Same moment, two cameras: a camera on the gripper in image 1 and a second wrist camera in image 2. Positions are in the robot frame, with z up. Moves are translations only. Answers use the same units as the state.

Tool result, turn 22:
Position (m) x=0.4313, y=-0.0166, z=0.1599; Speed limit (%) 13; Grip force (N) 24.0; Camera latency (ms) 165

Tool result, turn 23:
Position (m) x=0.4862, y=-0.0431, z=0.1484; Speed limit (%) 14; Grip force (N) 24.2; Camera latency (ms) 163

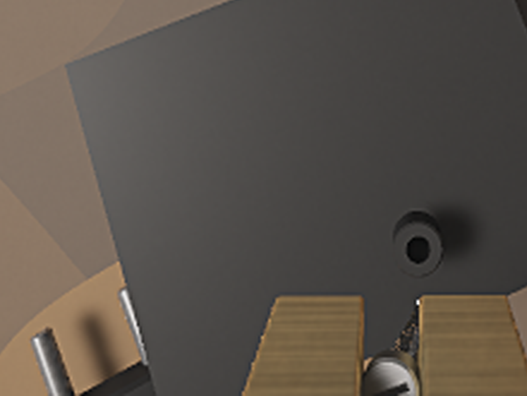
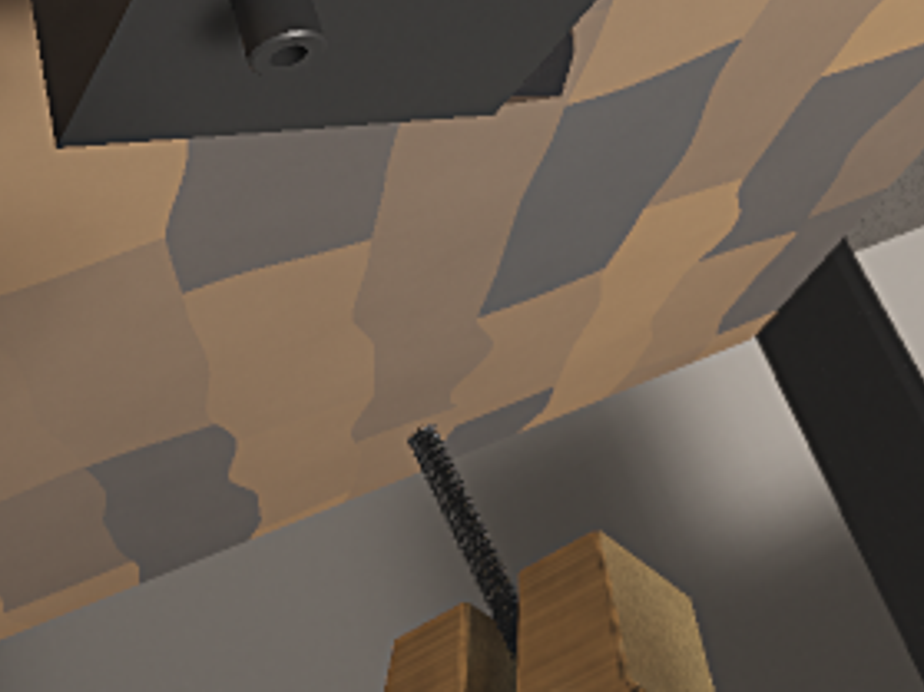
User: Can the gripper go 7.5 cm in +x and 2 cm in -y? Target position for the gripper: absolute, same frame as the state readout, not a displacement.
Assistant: x=0.5612, y=-0.0631, z=0.1484
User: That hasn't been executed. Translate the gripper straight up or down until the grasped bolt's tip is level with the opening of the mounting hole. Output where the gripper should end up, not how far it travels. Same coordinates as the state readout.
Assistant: x=0.4862, y=-0.0431, z=0.1074
